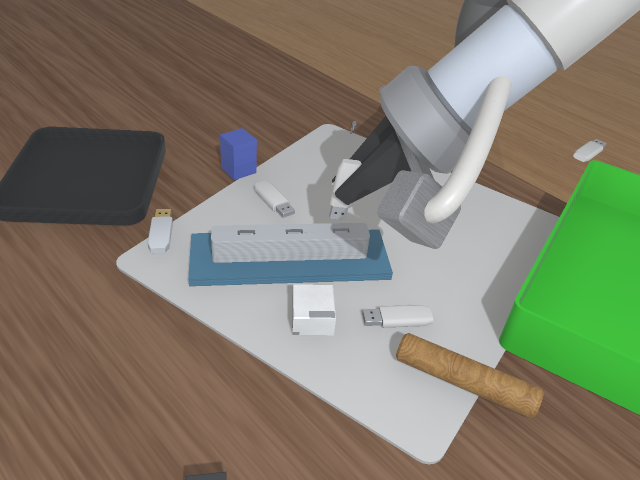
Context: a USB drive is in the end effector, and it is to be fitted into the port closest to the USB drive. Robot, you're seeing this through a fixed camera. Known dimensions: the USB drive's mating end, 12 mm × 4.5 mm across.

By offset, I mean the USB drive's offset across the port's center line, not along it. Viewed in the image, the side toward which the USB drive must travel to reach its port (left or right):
Right

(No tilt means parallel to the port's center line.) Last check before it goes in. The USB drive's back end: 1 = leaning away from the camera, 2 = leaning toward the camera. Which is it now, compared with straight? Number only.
1

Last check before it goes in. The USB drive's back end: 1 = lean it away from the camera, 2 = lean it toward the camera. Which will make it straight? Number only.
2

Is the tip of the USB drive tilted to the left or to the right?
The tip is tilted to the left.

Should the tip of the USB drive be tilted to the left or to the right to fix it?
The tip should be tilted to the right.
